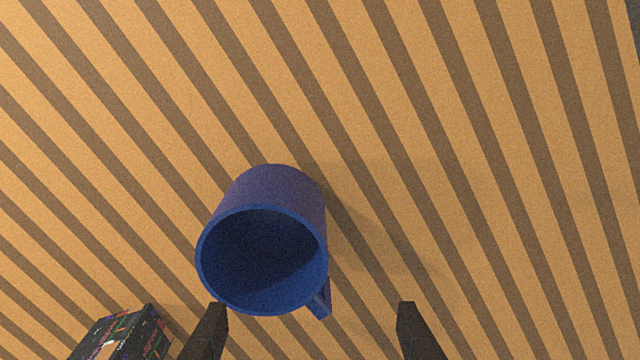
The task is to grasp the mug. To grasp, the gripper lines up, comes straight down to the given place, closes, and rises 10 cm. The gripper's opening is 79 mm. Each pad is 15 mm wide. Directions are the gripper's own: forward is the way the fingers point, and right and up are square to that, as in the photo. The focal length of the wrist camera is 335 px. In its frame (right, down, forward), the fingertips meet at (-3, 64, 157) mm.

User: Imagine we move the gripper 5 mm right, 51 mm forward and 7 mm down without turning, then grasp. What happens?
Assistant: The fingers miss it, and close on air.
